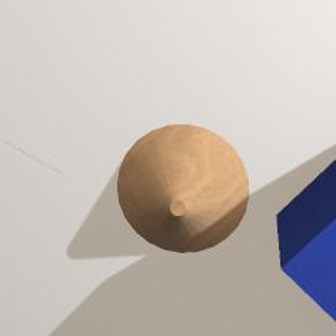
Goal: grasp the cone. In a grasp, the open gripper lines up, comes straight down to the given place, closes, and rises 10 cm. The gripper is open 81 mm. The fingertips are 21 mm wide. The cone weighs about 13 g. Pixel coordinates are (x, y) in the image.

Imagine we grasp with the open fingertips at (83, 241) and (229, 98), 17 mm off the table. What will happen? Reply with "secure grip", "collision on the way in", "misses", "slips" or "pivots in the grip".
slips
